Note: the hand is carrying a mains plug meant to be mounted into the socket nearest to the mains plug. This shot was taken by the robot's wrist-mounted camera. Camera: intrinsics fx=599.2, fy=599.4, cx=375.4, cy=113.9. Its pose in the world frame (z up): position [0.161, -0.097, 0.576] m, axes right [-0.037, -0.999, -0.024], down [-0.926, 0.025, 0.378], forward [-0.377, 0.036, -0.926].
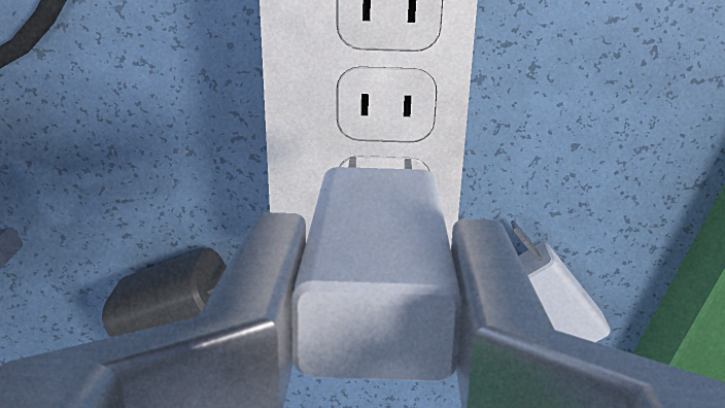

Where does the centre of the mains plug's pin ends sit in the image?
(380, 169)
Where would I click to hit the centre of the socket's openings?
(386, 105)
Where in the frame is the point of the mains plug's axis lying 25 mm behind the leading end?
(378, 216)
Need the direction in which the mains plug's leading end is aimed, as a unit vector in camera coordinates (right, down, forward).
[0.02, -0.28, 0.96]
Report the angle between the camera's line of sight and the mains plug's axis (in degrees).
21 degrees
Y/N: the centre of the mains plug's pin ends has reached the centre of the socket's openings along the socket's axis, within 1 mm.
No
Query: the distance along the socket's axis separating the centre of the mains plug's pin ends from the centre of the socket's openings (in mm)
41.1 mm
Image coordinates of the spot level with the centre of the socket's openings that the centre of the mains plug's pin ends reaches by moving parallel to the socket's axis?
(382, 105)
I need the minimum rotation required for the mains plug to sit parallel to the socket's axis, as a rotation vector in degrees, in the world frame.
[-1, -6, 0]
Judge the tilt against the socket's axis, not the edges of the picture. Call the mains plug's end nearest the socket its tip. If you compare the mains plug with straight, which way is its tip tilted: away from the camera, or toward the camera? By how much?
Away from the camera, 6 degrees
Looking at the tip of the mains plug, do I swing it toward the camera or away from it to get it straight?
Toward
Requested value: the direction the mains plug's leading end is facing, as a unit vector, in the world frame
[-0.11, 0.01, -0.99]
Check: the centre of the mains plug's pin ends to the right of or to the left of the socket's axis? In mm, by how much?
Left, 1.1 mm
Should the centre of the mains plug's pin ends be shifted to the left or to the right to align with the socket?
Right
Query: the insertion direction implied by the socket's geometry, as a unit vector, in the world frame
[0.00, 0.00, -1.00]
